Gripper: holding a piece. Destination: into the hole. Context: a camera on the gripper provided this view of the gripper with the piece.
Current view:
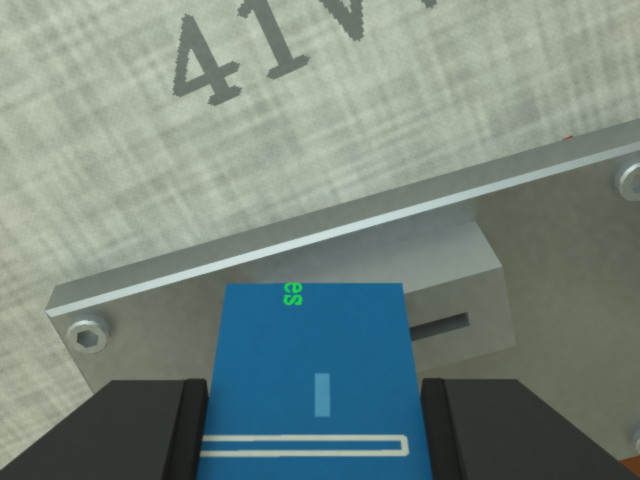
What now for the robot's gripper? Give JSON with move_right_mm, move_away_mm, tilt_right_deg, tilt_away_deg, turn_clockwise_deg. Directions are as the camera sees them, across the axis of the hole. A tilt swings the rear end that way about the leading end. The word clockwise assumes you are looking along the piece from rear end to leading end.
{"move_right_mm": 8.7, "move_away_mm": 12.7, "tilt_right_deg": 6, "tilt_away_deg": -6, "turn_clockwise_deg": -15}
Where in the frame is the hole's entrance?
(388, 340)
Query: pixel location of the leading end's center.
(314, 288)
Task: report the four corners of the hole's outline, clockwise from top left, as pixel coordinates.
(306, 356), (467, 311), (470, 325), (311, 369)
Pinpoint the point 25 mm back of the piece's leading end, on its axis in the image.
(314, 437)
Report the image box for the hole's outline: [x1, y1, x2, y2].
[306, 311, 470, 369]
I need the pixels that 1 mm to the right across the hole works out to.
6.8
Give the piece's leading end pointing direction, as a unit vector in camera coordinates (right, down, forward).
[-0.01, -0.60, 0.80]
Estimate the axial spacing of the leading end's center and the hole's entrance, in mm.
1.2 mm
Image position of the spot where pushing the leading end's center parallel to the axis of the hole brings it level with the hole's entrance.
(313, 283)
